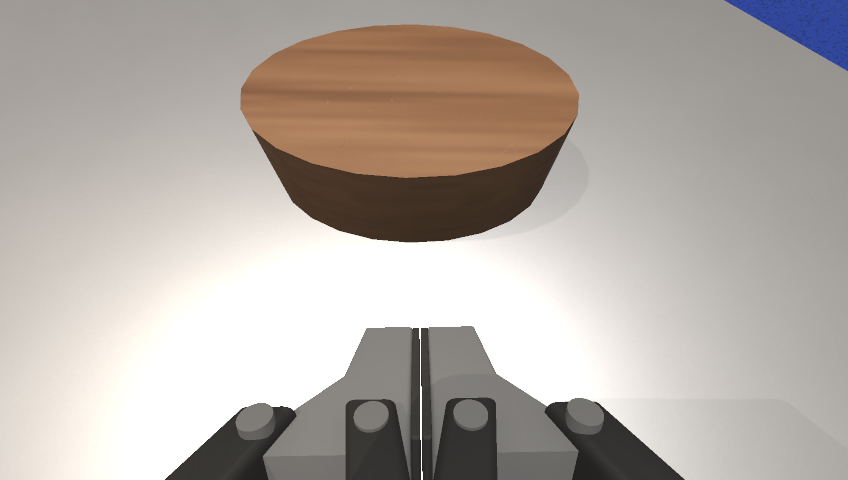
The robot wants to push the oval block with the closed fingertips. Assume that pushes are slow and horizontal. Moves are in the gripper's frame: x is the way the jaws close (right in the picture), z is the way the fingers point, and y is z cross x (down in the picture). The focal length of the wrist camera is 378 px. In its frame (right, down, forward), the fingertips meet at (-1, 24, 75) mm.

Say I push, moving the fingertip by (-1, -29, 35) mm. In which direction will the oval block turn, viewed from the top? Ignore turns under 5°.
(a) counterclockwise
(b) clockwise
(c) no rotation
c

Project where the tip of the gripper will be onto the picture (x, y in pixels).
(416, 173)

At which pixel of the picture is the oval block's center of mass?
(411, 135)

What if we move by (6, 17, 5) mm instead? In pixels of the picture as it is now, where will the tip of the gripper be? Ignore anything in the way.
(445, 403)

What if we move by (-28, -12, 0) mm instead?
(270, 310)

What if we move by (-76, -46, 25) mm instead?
(49, 104)

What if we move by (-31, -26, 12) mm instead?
(264, 216)
